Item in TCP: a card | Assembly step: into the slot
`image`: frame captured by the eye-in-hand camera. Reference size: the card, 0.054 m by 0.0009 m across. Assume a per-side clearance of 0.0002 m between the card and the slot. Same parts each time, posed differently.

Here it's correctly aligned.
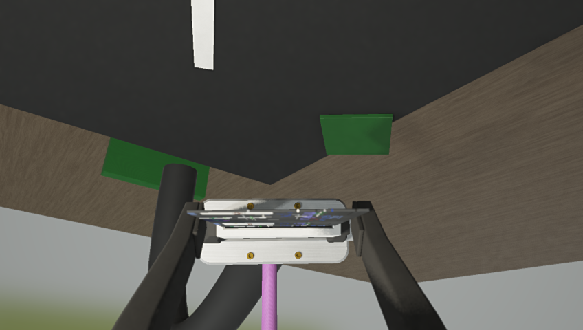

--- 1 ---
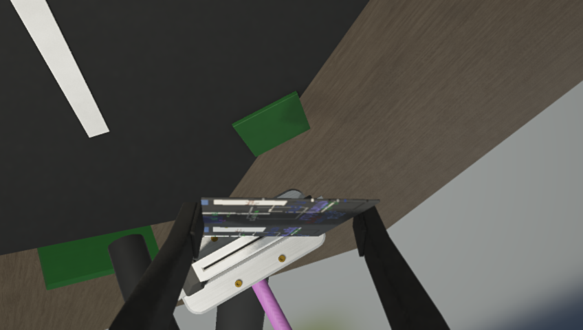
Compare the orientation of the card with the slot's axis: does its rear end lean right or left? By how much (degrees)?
right, 5 degrees
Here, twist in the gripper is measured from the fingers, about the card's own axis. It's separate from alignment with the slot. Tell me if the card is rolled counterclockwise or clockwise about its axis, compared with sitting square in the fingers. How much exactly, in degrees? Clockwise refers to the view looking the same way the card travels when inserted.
0 degrees
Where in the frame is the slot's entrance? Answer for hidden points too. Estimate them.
(254, 240)
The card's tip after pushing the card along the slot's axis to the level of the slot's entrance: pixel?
(262, 236)

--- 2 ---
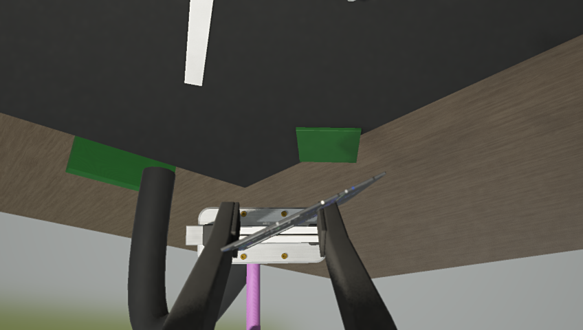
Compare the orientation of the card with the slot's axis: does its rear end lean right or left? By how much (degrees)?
left, 5 degrees
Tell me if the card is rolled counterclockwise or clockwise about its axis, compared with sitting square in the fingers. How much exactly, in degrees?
counterclockwise, 25 degrees
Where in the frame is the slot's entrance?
(277, 234)
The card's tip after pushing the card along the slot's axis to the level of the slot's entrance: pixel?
(282, 230)
